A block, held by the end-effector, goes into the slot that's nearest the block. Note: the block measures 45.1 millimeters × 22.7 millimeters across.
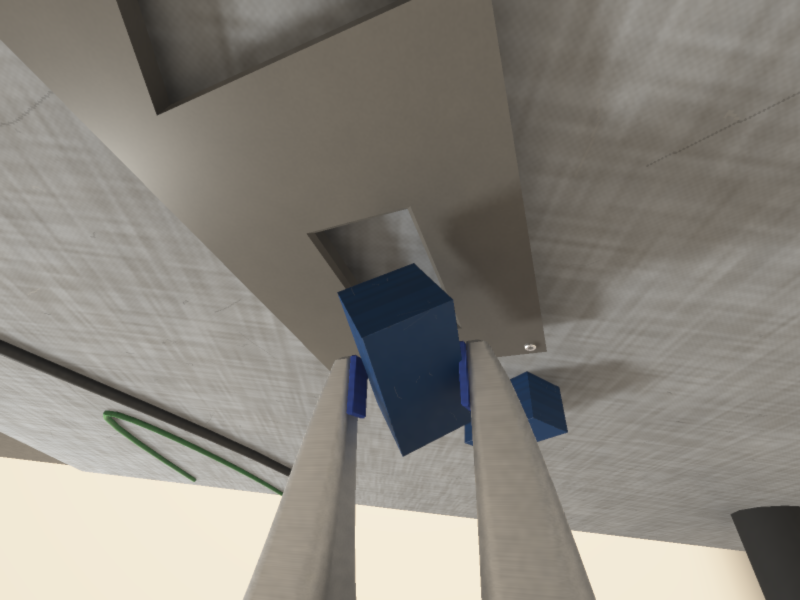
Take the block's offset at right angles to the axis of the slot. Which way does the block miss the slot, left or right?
right
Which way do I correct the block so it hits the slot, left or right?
left
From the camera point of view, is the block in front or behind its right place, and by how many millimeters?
Behind, 6 mm
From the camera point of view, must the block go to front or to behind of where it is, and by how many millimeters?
To front, 6 mm
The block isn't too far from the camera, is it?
Yes, it is.
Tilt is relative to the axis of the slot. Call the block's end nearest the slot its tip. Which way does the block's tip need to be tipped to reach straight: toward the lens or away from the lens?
Toward the lens, by 24°.
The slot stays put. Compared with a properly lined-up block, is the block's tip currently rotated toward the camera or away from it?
The tip is rotated 24° away from the camera.
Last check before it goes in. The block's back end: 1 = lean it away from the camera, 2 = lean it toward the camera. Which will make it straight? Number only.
1
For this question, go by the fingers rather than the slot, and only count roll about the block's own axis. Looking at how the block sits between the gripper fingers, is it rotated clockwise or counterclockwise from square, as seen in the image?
Clockwise
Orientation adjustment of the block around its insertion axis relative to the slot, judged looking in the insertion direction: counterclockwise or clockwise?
counterclockwise
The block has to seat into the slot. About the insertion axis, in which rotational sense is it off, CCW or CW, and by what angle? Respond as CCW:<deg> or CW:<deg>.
CW:12
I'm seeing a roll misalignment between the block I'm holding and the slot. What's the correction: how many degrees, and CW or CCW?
12° CCW
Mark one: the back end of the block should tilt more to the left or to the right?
left
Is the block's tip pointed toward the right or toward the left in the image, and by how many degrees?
Toward the left, 25°
